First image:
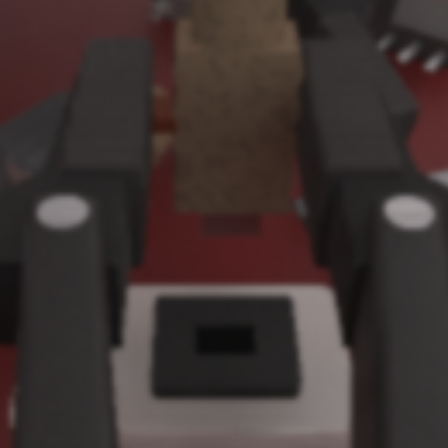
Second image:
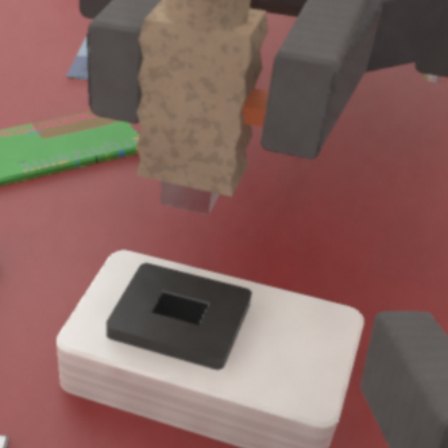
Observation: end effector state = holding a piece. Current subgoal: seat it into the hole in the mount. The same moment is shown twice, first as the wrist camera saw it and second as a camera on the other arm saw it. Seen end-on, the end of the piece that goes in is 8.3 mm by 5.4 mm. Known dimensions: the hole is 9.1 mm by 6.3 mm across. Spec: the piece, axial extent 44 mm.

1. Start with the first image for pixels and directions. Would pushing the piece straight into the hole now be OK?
Yes. It's lined up and straight, so slide it straight in.
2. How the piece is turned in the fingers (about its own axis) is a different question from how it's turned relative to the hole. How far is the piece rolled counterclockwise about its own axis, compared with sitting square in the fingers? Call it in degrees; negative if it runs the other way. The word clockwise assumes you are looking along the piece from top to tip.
0
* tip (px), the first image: (230, 224)
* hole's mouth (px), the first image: (225, 338)
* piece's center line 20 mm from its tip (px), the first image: (235, 103)
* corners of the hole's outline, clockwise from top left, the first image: (196, 324), (253, 324), (255, 353), (196, 353)
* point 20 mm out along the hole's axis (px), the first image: (229, 244)
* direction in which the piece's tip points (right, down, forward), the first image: [0.01, 0.85, 0.53]
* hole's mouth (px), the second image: (180, 307)
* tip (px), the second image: (189, 201)
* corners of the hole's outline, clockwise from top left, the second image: (163, 291), (208, 303), (198, 324), (151, 311)
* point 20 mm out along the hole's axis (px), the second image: (187, 220)
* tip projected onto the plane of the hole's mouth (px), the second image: (180, 307)
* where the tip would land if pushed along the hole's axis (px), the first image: (225, 338)
